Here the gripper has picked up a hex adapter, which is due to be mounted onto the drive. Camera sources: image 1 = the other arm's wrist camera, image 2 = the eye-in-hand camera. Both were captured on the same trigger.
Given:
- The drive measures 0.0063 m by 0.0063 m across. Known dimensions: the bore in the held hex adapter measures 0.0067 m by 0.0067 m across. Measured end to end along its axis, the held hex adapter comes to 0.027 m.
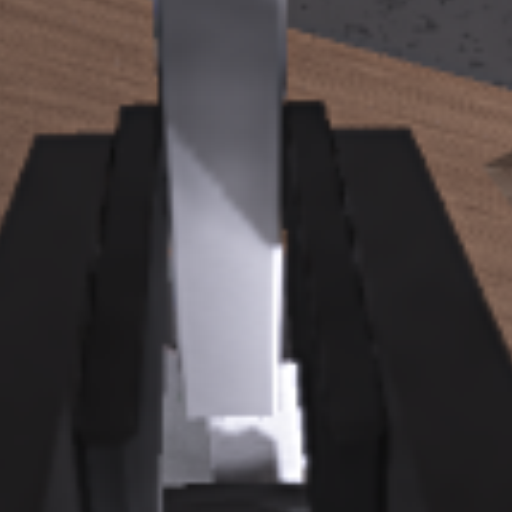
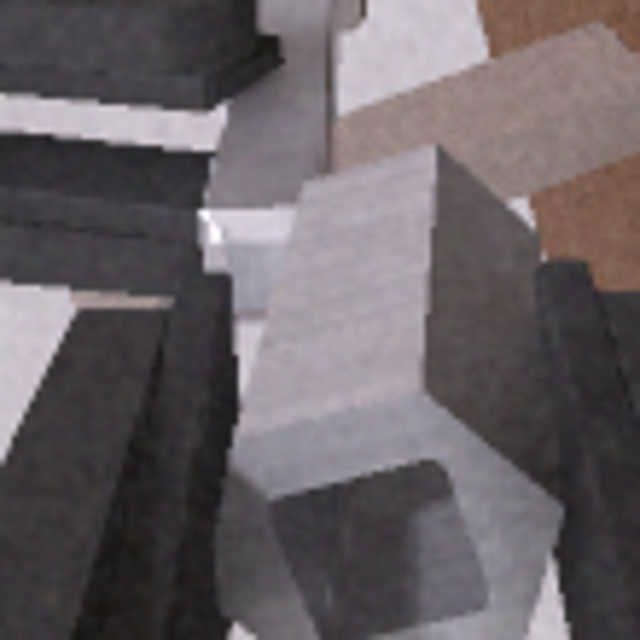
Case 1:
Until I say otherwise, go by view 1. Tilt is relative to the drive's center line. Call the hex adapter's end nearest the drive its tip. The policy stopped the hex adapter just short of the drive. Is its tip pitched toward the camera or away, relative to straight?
Its tip is pitched away from the camera.

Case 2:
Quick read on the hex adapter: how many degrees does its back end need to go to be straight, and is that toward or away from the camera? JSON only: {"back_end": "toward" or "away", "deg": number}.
{"back_end": "away", "deg": 4}

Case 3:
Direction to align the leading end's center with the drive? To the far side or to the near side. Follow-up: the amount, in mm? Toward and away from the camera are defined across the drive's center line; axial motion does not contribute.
7.4 mm to the near side

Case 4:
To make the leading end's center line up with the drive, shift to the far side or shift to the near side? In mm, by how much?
7.4 mm to the near side

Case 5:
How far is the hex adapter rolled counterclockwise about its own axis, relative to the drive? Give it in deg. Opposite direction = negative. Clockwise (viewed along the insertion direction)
16

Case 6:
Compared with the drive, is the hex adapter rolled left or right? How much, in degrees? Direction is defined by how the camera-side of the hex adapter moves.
16 degrees left
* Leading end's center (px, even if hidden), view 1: [232, 305]
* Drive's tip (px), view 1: [229, 387]
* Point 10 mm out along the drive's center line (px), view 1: [232, 462]
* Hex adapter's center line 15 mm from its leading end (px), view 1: [236, 427]
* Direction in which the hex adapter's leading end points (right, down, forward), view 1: [0.02, -0.81, -0.59]
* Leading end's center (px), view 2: [407, 268]
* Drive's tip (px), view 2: [263, 275]
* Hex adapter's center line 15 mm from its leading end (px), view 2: [394, 403]
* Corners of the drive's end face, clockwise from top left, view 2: [209, 229], [311, 226], [316, 320], [216, 323]
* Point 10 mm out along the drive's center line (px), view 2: [251, 361]
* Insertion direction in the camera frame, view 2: [-0.08, -0.33, 0.94]
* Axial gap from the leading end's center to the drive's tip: 0.5 mm
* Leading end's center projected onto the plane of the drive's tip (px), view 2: [407, 264]
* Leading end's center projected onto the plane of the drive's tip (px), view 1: [232, 300]

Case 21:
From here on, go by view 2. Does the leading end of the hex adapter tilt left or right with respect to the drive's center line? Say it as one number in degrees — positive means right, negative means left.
4

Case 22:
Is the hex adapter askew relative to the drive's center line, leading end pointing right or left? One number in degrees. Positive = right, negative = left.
4

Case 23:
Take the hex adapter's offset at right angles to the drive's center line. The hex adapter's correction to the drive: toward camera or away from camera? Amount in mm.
Away from camera, 0.9 mm.

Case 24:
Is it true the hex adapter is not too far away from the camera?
Yes
